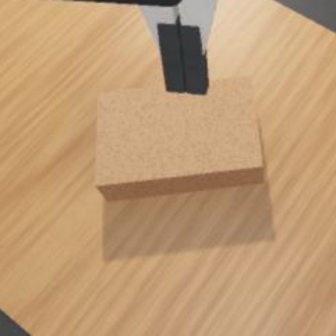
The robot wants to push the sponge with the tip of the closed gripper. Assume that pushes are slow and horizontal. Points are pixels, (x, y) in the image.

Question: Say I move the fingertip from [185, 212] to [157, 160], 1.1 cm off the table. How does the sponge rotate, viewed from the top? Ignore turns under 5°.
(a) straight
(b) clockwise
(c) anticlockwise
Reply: b
